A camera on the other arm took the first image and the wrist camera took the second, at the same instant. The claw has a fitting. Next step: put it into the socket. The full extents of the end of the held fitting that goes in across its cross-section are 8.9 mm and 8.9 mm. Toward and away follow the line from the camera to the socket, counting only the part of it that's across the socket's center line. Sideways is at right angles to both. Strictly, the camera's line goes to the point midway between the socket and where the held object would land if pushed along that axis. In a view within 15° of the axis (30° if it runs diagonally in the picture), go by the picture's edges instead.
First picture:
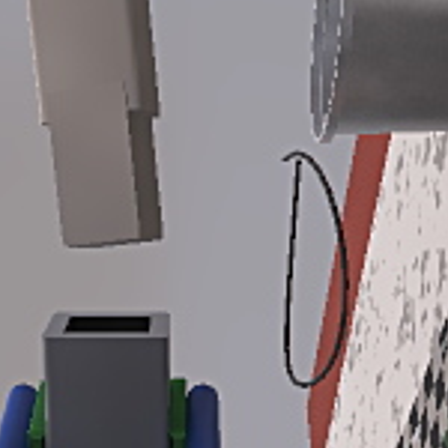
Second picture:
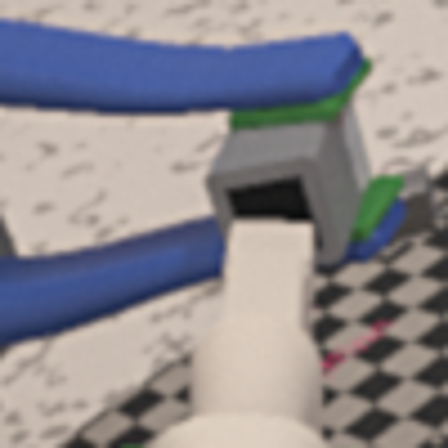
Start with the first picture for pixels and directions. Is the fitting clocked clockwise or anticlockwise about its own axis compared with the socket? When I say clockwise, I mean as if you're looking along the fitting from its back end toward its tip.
clockwise
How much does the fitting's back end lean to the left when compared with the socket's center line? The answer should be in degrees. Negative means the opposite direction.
5
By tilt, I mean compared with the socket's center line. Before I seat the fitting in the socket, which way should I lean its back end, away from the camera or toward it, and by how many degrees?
Toward the camera, by 11 degrees.
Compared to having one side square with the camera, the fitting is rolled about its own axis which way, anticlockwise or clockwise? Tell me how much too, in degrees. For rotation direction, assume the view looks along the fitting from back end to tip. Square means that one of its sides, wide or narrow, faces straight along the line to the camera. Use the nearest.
19 deg clockwise
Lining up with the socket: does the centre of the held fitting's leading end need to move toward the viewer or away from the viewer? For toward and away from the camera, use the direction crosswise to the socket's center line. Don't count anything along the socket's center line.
toward
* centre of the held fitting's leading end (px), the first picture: (114, 243)
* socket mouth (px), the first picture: (108, 324)
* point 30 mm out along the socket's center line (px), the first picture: (102, 44)
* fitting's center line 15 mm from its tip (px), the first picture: (99, 106)
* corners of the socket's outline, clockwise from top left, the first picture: (70, 315), (151, 315), (149, 333), (62, 333)
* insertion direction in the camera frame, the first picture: [0.00, 0.95, 0.32]
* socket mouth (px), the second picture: (273, 218)
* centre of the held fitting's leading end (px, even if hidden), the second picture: (273, 259)
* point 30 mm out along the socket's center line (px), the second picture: (218, 353)
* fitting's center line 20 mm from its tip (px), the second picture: (265, 327)
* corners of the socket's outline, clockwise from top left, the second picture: (223, 189), (301, 174), (323, 247), (248, 261)
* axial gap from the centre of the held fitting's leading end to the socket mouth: 8.9 mm
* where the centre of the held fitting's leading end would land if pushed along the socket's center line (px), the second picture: (288, 222)
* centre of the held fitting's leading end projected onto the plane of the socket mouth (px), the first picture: (116, 321)
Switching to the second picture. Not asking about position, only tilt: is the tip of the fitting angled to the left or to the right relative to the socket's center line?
left
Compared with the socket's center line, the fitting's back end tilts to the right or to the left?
right
